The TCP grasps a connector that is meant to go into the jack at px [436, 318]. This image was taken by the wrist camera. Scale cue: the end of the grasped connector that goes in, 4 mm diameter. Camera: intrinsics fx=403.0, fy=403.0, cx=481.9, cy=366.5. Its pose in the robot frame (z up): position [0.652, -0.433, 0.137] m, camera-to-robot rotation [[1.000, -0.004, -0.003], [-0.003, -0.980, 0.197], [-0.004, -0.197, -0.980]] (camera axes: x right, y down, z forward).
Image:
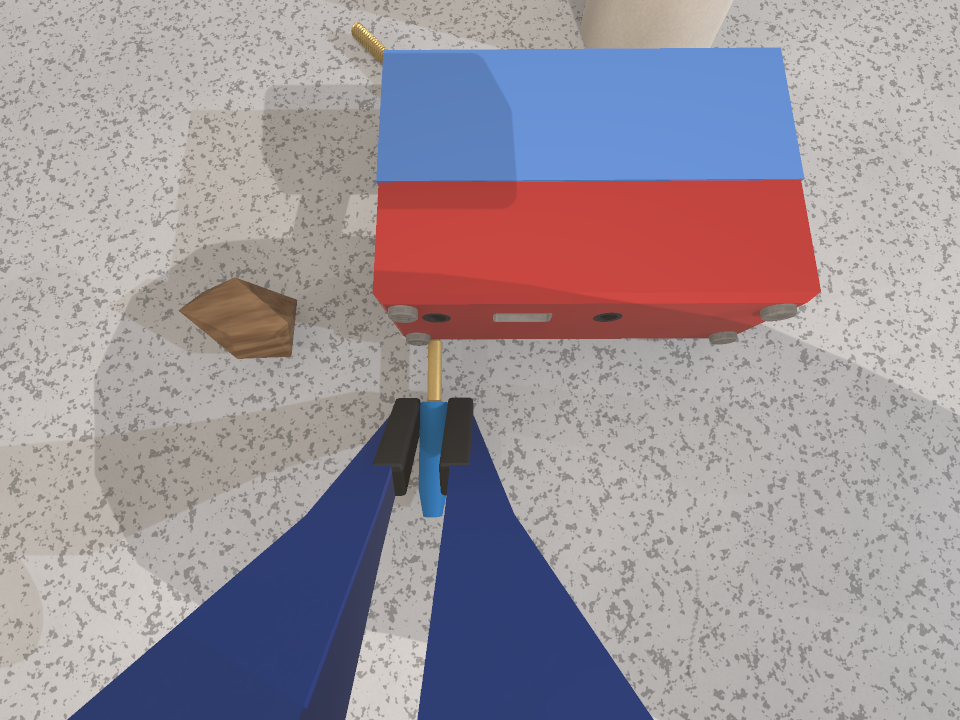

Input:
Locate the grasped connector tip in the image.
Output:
[435, 340]
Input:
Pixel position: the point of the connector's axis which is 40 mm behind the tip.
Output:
[433, 485]
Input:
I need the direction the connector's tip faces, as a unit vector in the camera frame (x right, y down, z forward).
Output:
[-0.01, -0.98, 0.20]
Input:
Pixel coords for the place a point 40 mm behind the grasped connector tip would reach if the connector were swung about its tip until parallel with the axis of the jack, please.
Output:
[432, 485]
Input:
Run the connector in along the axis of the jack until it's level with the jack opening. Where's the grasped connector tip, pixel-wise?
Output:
[435, 339]
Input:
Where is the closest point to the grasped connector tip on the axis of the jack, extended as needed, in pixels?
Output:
[436, 318]
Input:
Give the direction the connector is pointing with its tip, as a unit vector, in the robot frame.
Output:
[-0.01, 1.00, 0.00]
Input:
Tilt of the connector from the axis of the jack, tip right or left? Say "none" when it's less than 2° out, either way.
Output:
none
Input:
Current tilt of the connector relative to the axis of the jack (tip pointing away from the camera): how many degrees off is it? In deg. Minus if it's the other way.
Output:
0
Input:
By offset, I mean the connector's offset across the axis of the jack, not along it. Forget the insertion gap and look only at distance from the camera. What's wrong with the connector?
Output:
Too far from the camera.
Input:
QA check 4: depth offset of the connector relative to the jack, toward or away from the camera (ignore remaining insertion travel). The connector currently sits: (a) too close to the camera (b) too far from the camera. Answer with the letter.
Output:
b
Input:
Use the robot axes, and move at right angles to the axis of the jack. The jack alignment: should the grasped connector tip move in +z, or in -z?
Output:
+z
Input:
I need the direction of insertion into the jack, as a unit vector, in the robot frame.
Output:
[0.00, 1.00, 0.00]
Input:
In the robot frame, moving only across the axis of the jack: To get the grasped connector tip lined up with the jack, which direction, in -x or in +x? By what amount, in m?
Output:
+x, 0.0026 m
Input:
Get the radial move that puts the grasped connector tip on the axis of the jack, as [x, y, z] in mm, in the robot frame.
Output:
[2.6, 0.0, 19.5]
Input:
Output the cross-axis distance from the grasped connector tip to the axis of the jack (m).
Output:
0.0196 m
